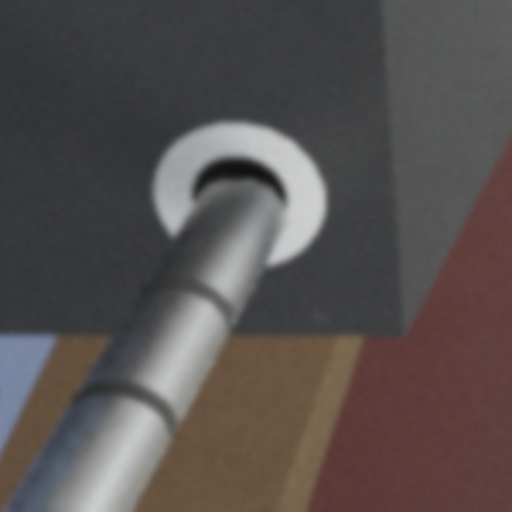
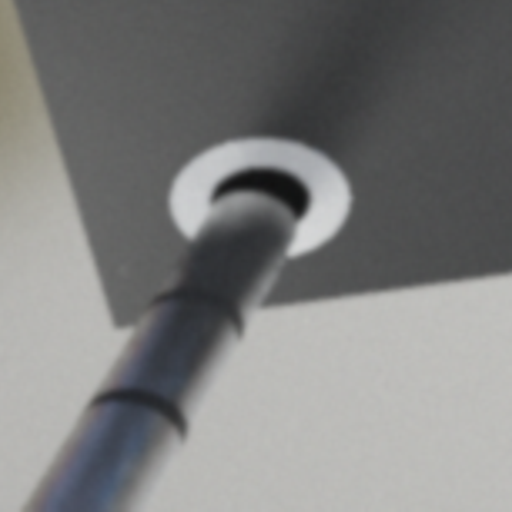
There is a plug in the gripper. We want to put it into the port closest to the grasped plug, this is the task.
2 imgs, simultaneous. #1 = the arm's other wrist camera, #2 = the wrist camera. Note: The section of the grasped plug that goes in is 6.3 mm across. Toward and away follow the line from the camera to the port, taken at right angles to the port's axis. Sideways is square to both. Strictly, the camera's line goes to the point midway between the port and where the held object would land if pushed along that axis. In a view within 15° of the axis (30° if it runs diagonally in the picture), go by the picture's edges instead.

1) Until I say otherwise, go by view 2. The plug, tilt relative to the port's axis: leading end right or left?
Right
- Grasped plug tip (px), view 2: (259, 214)
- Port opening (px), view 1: (240, 196)
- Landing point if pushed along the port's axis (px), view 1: (251, 198)
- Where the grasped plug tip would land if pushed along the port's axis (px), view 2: (261, 208)
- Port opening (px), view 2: (261, 200)
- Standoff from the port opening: 0.5 mm
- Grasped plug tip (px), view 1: (248, 203)
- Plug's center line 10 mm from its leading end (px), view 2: (189, 333)
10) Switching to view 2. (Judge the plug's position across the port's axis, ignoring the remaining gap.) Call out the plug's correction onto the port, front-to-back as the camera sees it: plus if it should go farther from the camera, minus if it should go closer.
-0.8 mm
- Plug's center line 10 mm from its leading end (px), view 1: (177, 324)
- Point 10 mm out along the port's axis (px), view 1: (165, 295)
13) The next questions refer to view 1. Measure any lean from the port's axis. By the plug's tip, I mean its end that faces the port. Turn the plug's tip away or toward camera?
away
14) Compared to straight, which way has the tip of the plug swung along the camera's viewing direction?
Toward the camera
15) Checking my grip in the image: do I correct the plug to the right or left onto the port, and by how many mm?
Left, 0.8 mm
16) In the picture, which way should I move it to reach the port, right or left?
left
